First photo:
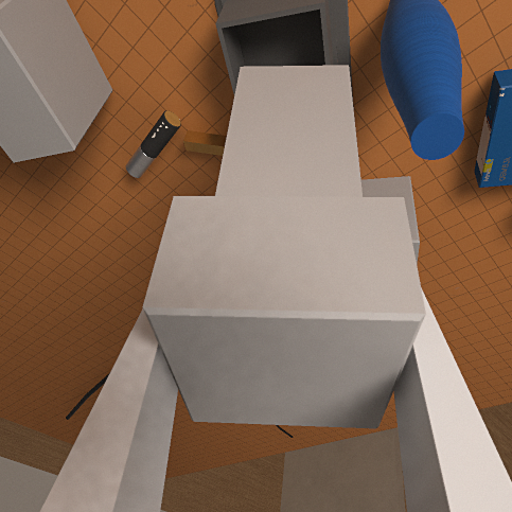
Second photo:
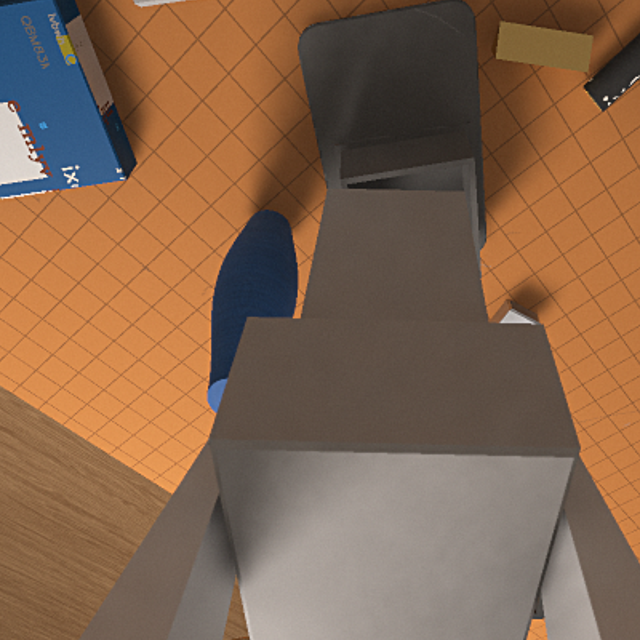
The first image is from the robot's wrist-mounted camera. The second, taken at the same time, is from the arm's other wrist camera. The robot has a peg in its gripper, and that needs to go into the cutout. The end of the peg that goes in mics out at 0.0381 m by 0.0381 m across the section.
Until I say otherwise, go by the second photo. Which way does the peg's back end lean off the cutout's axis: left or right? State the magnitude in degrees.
left, 3°

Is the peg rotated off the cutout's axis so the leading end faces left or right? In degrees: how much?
right, 3°

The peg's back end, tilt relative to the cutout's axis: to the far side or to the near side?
near side

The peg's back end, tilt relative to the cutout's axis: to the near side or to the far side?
near side

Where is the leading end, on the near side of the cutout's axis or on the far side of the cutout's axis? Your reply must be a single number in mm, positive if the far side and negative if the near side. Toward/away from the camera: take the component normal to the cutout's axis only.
-6.7

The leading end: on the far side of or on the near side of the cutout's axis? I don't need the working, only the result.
near side

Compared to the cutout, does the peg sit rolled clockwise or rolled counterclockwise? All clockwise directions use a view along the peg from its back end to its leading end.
clockwise

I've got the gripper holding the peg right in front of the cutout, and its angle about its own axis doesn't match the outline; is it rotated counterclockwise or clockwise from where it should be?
It's rotated 10° clockwise from where it should be.

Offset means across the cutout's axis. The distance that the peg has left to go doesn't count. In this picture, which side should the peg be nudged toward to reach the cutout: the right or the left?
It should be nudged toward the right.

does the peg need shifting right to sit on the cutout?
yes
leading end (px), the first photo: (293, 117)
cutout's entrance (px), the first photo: (278, 71)
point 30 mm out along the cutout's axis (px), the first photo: (271, 108)
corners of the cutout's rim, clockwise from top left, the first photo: (221, 28), (320, 9), (329, 109), (245, 121)
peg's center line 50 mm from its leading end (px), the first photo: (290, 202)
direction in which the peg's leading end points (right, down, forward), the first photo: [0.06, -0.81, 0.59]
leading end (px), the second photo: (394, 253)
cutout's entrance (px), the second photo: (414, 231)
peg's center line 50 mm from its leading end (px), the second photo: (392, 348)
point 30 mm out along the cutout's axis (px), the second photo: (421, 276)
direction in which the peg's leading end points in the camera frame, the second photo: [0.02, -0.66, 0.75]
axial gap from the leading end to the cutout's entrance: 26.0 mm
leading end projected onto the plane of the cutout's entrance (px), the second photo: (390, 215)
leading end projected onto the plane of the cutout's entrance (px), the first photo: (298, 85)

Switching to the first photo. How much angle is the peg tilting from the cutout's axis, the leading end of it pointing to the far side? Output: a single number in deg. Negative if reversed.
-1

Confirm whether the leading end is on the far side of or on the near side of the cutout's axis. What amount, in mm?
far side, 4.1 mm

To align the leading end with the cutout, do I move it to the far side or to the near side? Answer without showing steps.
near side
